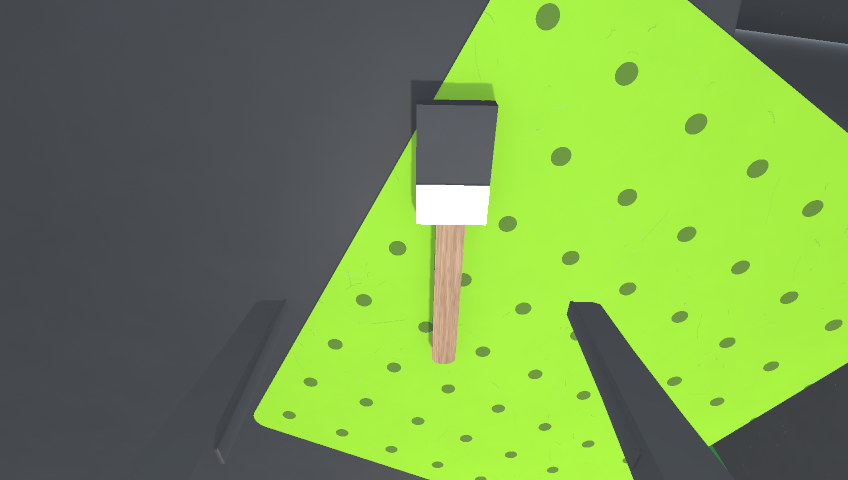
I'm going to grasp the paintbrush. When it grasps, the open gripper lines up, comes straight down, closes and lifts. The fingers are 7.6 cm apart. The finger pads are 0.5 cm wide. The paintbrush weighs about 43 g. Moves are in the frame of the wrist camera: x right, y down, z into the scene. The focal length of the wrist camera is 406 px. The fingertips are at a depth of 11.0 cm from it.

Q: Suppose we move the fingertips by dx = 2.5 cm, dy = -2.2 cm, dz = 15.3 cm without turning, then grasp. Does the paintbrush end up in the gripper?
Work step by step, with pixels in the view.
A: Open fingertips: (405, 233) and (522, 233)
Their height above the table: 0.2 cm
Way in: clear.
The fingers overlap it by 1.0 cm from their tips.
Width at the pads: 1.8 cm
Once gripped, the pads press on it head-on.
Weight: about 43 g
Center of mass: (449, 229), 0.5 cm horizontally from the middle of where it's gripped
The pads can hold that.
Answer: Yes

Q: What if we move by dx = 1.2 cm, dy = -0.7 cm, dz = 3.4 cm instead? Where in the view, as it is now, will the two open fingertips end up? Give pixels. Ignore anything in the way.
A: (354, 270) and (568, 271)

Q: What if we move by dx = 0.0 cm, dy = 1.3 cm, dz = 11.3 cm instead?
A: (356, 296) and (495, 297)
